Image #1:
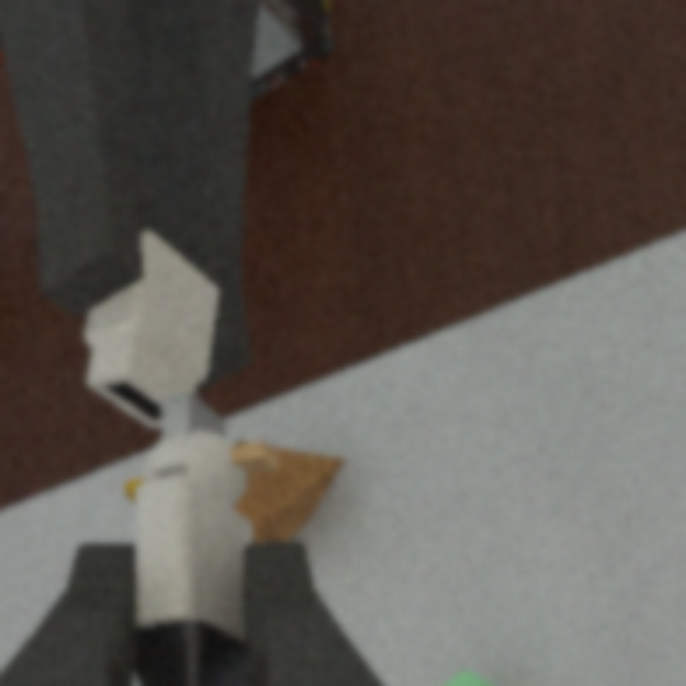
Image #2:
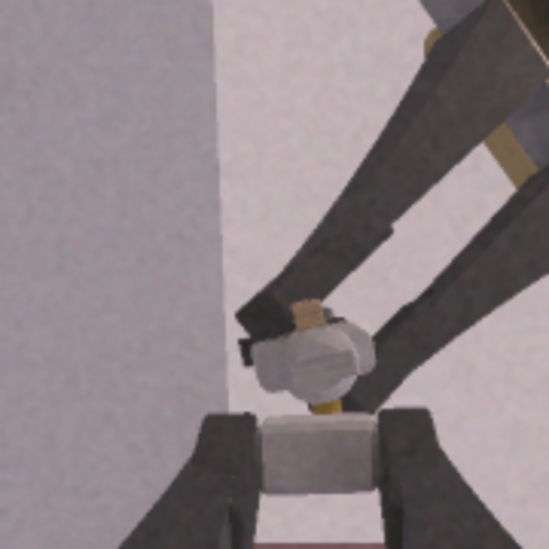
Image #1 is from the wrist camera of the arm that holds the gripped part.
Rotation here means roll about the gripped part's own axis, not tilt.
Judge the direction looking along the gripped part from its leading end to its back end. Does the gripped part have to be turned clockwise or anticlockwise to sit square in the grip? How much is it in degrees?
27° anticlockwise
